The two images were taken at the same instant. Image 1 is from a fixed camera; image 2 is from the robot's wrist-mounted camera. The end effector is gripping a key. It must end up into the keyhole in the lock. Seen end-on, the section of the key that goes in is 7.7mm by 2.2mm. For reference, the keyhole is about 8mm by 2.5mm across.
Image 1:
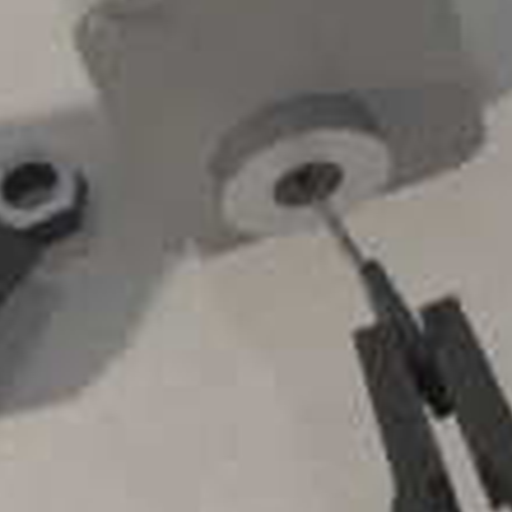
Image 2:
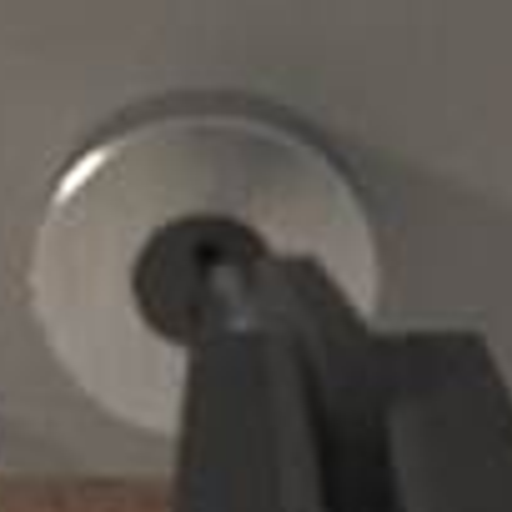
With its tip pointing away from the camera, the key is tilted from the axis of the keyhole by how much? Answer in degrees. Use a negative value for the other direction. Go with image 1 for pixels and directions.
7
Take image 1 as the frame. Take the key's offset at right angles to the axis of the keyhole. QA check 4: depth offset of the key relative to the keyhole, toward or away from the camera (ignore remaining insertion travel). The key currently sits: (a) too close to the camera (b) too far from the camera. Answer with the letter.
a
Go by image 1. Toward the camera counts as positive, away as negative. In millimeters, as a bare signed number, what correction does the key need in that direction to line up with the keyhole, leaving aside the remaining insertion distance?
-0.9
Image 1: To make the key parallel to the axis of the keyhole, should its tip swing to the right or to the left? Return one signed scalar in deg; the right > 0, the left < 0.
9
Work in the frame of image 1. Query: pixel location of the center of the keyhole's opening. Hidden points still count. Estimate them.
(307, 184)
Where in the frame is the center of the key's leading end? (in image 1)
(307, 183)
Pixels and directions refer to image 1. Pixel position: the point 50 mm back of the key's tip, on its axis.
(423, 368)
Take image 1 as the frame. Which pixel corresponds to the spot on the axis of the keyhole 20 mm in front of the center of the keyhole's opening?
(339, 269)
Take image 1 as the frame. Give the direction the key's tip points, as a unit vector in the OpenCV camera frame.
[-0.53, -0.62, 0.58]
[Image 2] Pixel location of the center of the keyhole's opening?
(205, 282)
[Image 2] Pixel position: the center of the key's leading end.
(205, 275)
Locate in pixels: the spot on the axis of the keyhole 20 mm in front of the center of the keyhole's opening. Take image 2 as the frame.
(211, 390)
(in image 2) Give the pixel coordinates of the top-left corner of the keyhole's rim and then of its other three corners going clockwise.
(192, 241), (220, 241), (219, 323), (191, 323)
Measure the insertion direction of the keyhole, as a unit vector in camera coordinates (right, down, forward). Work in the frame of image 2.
[0.00, -0.22, 0.98]
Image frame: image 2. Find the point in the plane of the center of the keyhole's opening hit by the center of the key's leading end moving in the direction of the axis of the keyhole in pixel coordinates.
(205, 273)
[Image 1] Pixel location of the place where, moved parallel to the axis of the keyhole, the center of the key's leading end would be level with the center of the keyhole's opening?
(306, 182)
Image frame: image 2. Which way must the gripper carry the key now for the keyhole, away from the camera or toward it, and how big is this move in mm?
Away from the camera, 0.9 mm.
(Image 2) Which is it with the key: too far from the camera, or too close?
Too close to the camera, 0.9 mm.
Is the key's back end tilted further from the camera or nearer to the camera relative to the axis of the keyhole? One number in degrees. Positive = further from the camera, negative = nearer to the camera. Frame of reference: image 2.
-6
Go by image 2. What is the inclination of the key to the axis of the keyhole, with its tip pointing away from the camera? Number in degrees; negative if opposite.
6
